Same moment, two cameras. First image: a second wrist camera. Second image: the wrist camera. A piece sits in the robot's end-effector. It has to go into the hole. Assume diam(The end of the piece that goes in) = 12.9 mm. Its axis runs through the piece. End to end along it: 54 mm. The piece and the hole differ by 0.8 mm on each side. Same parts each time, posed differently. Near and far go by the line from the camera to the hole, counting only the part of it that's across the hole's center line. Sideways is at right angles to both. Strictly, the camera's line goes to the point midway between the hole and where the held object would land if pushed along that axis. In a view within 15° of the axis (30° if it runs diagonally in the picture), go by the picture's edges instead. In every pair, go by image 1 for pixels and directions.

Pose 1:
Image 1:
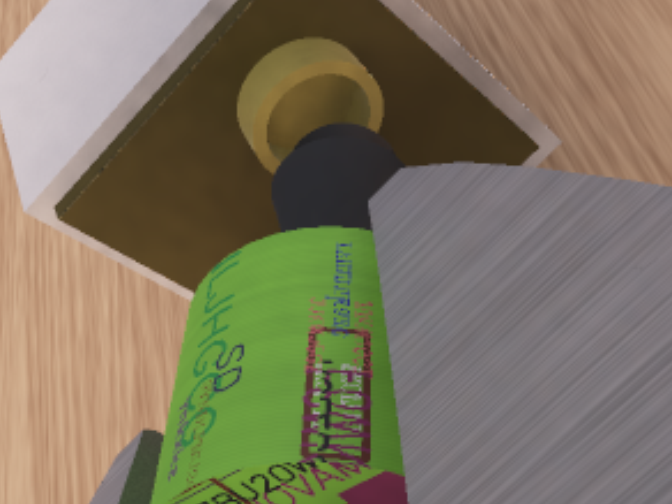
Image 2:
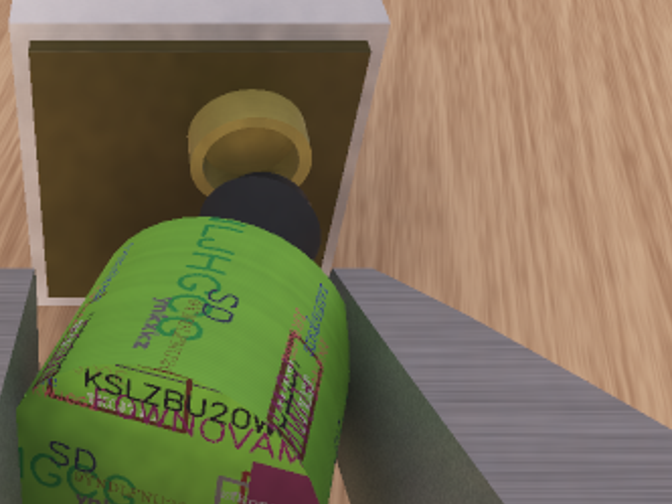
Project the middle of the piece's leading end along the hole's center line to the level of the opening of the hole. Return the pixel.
(303, 108)
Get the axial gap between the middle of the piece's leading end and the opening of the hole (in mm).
13.6 mm

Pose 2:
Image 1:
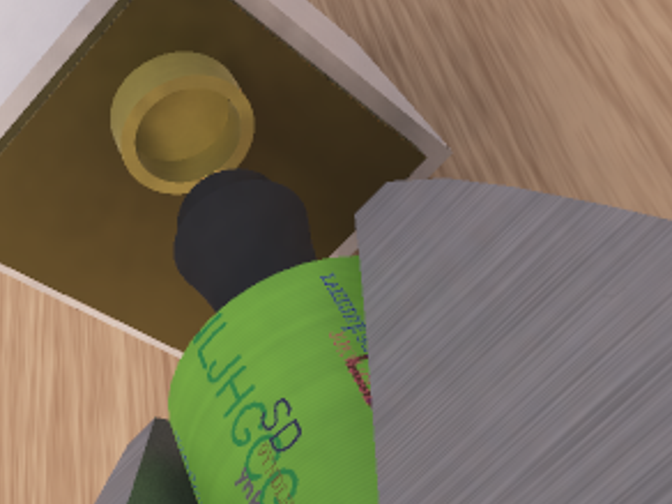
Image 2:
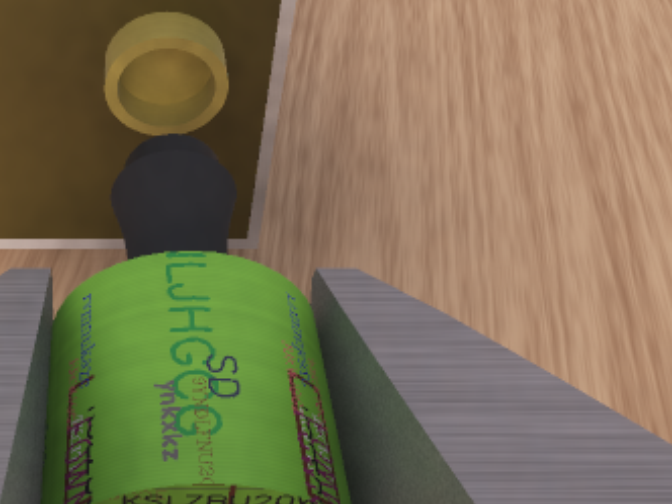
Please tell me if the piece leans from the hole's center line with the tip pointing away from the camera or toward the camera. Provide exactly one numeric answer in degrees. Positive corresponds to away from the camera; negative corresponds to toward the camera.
0
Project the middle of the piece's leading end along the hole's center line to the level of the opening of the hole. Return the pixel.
(188, 136)
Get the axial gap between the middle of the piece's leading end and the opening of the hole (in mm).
17.4 mm
